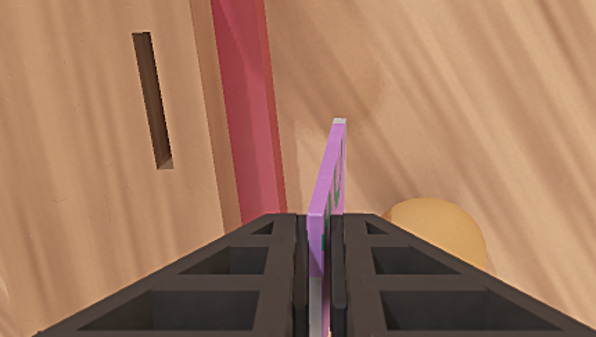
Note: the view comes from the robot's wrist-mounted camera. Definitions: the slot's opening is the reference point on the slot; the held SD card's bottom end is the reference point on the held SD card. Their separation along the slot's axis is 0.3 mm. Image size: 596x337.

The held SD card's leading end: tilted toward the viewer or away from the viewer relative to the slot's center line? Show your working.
If it were straight, the held SD card would be seen about 27° from end-on
It's seen about 28° from end-on
Its rear end leans 28 - 27 = 1° away from the viewer, so its leading end points toward the viewer
So: Toward

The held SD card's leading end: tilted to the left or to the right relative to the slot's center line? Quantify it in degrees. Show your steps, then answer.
Leading end at (339, 181)
30 mm back along its center line: (317, 283)
If it were straight, that would be at (334, 282)
The difference has a component of 15.0 px to the left
At about 7.26 px/mm, that's 15.0 / 7.26 = 2.1 mm
Its rear end leans asin(2.1 / 30) = 4° that way, so its leading end points to the right
So: 4 deg right

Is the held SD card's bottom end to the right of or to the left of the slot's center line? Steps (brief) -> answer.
Leading end at (339, 181), slot at (153, 103)
Gap along the axis ≈ 0.3 mm
Pushed straight in, it lands at (339, 180)
Its miss has a component of 200.9 px to the right
Scale that way ≈ 5.81 px/mm
Offset = 200.9 / 5.81 = 34.6 mm
So: Right

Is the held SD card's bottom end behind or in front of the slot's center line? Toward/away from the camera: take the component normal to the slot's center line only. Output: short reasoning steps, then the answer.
Leading end at (339, 181), slot at (153, 103)
Gap along the axis ≈ 0.3 mm
Pushed straight in, it lands at (339, 180)
Its miss has a component of 11.8 px away from the viewer
Scale that way ≈ 5.23 px/mm
Offset = 11.8 / 5.23 = 2.3 mm
So: Behind

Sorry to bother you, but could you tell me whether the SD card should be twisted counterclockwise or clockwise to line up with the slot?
Counterclockwise

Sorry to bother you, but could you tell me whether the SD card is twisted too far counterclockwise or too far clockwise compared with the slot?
Clockwise
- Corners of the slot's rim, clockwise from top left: (131, 33), (150, 31), (174, 169), (157, 169)
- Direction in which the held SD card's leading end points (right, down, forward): [0.13, -0.38, 0.92]
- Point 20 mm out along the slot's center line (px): (116, 153)
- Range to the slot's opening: 12.5 cm
